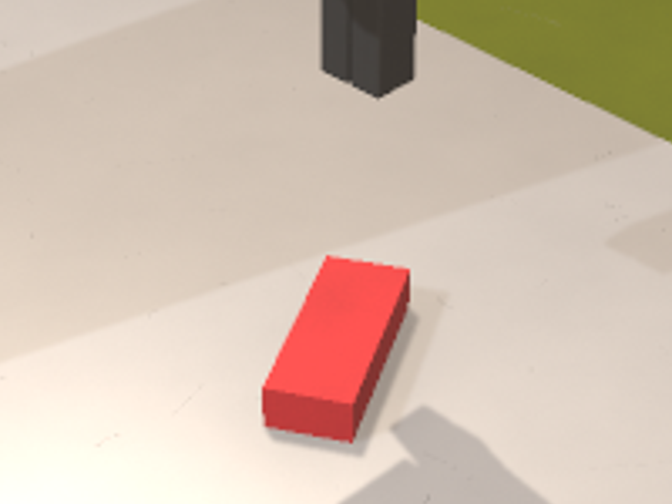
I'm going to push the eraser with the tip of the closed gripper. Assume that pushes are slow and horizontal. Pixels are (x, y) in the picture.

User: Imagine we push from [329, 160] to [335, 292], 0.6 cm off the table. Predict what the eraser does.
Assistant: It slides along with almost no turn.
